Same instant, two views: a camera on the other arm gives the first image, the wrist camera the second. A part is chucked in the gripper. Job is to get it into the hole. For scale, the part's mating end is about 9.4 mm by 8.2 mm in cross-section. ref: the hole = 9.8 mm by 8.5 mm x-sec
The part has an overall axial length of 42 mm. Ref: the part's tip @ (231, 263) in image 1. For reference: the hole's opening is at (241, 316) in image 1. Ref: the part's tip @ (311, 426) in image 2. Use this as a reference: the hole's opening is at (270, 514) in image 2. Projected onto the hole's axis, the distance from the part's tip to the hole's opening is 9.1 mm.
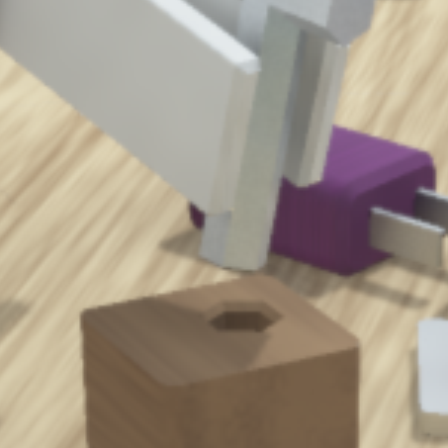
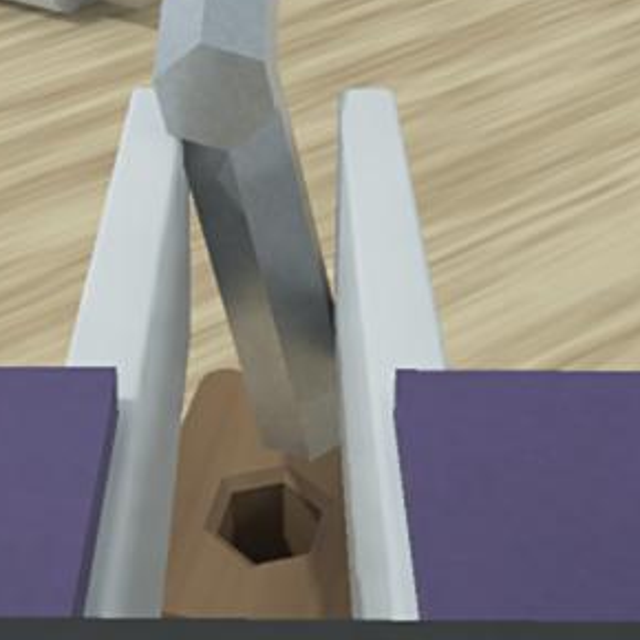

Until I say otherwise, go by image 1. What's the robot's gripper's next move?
Tilt the part's top 11° left and 6° toward the camera, pivoting on its tip. Twist it 15° clockwise, as seen from its top. Move the part 1.3 mm right and 3.8 mm away from the camera. Then push it straight in.

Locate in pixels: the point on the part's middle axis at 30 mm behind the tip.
(271, 37)

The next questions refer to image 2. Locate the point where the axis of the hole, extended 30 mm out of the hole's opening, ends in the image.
(272, 255)

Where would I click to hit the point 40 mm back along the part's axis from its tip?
(208, 30)

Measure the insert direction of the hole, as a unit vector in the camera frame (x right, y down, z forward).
[-0.01, 0.81, 0.58]

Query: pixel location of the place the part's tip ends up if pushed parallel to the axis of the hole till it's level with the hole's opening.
(309, 497)

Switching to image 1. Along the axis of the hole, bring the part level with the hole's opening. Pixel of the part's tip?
(232, 326)

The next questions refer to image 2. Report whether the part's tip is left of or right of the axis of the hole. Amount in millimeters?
Right, 3.5 mm

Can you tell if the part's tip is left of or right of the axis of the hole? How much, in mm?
Right, 3.5 mm
